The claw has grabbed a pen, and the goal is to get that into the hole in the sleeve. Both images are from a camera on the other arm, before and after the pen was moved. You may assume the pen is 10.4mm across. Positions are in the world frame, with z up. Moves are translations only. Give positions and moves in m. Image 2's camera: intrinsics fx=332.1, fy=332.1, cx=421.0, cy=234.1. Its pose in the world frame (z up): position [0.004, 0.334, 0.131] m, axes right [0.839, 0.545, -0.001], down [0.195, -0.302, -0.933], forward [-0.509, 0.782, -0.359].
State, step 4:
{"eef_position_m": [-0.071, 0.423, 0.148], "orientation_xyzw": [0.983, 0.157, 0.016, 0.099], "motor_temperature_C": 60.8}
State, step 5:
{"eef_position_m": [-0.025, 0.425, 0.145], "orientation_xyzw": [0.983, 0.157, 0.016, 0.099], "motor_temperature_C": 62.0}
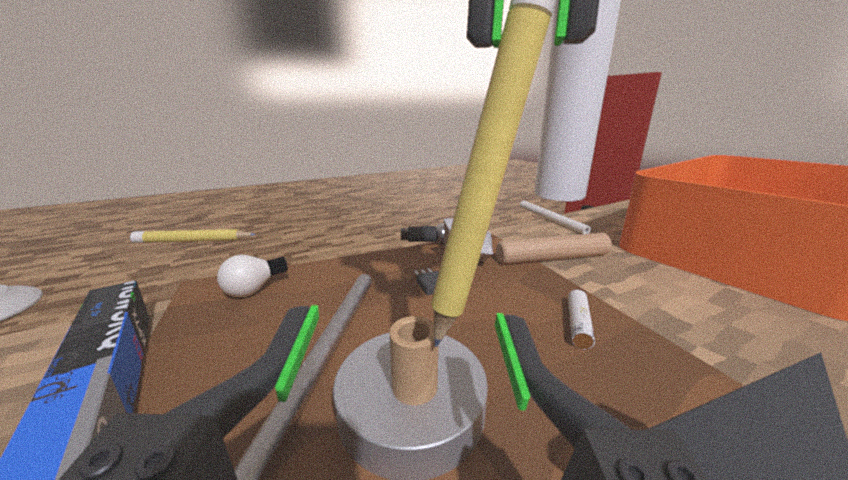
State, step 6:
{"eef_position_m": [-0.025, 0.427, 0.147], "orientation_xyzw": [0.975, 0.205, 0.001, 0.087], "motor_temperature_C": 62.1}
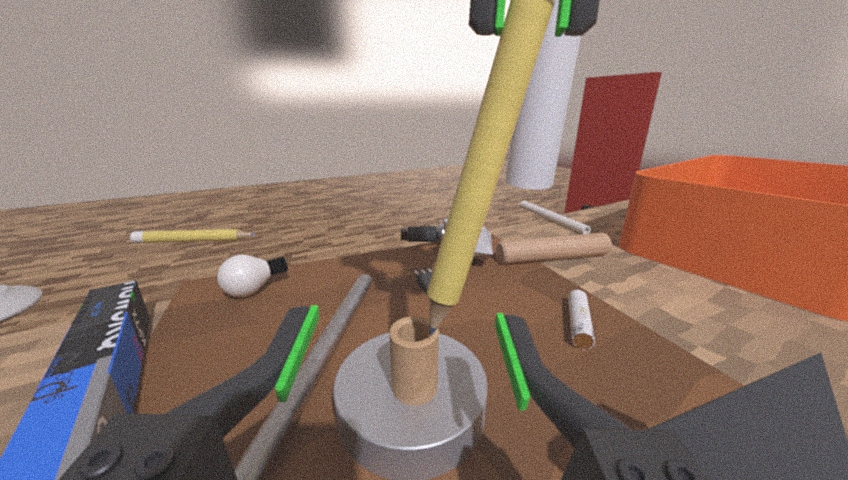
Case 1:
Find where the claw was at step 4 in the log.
[-0.071, 0.423, 0.148]
